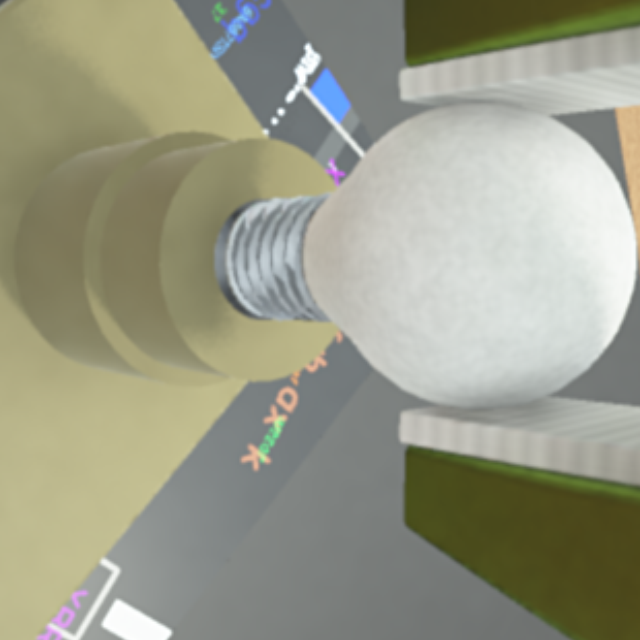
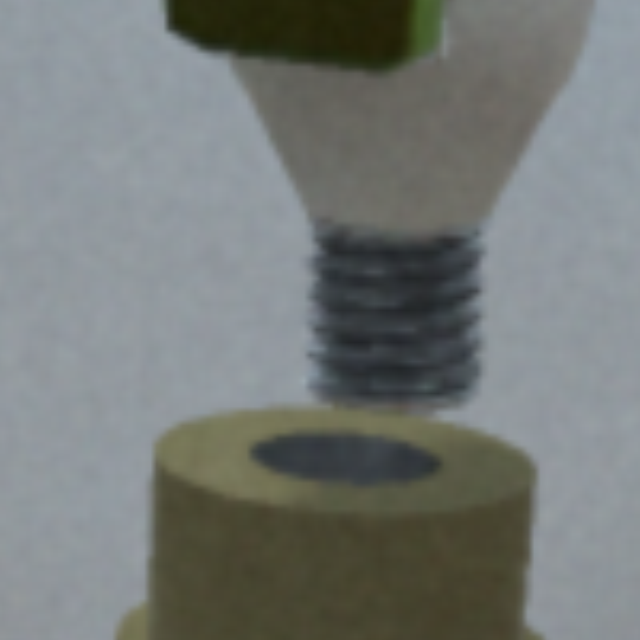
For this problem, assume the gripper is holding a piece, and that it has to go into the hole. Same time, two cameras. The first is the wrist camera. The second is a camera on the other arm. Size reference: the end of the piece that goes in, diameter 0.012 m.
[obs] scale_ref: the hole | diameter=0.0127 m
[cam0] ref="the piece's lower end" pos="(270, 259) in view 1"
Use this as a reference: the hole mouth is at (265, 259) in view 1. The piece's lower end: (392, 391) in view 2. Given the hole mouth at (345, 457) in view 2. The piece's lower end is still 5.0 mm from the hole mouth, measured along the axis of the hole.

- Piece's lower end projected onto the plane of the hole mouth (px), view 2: (388, 464)

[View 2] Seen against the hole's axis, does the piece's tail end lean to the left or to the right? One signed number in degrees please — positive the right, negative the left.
-2
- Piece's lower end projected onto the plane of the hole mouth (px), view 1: (241, 259)

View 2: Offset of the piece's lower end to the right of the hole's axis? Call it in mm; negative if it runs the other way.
2.8

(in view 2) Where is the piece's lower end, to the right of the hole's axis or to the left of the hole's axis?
Right

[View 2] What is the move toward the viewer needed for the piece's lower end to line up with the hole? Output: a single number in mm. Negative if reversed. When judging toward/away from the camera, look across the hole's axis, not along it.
-0.9

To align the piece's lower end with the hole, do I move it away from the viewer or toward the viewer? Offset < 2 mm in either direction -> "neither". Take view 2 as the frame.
neither
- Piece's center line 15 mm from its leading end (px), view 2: (398, 163)
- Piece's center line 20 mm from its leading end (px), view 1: (420, 256)
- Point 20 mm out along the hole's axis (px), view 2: (363, 157)
